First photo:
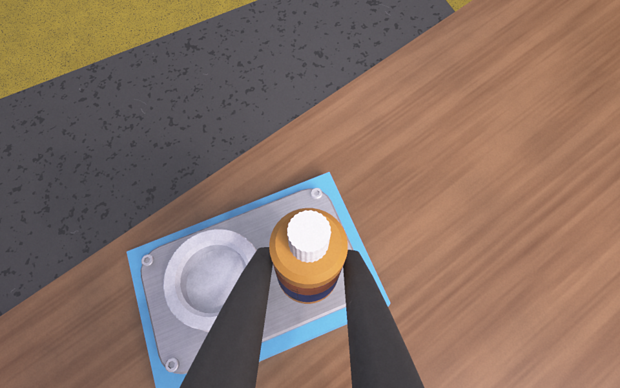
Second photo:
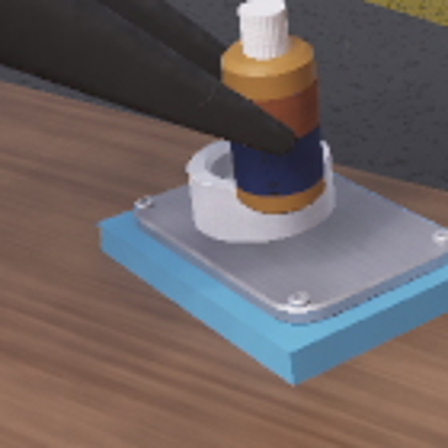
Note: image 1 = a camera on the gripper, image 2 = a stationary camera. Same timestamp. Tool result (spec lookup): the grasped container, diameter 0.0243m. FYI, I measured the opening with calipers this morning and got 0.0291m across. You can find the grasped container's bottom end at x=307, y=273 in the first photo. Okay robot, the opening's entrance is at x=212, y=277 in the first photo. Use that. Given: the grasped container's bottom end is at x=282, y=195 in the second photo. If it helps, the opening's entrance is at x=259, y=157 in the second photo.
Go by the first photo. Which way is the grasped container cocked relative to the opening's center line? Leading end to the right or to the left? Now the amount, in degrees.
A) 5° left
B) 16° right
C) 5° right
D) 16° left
A
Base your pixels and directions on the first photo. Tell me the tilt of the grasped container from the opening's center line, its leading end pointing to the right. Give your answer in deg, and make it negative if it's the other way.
-5
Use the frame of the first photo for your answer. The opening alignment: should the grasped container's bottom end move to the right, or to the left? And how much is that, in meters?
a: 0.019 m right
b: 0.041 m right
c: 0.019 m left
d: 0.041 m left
d
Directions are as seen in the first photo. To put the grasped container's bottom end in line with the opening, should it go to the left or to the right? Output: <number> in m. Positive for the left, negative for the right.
0.041
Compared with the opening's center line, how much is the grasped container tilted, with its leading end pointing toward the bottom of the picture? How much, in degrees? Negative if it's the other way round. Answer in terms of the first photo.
0
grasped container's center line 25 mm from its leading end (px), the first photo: x=308, y=258
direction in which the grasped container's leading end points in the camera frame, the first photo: [-0.02, 0.39, 0.92]
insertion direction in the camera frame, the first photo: [0.07, 0.39, 0.92]
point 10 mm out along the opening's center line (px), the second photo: x=255, y=127
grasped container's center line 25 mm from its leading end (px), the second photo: x=273, y=114
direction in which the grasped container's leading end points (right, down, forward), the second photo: [0.03, 0.92, 0.40]
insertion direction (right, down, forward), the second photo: [0.06, 0.95, 0.31]
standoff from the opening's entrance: 0.005 m
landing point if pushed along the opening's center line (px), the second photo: x=284, y=212
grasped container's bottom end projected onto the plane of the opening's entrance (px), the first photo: x=308, y=276
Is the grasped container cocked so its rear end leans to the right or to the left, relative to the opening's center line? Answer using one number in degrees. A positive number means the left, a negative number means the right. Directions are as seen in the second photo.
0
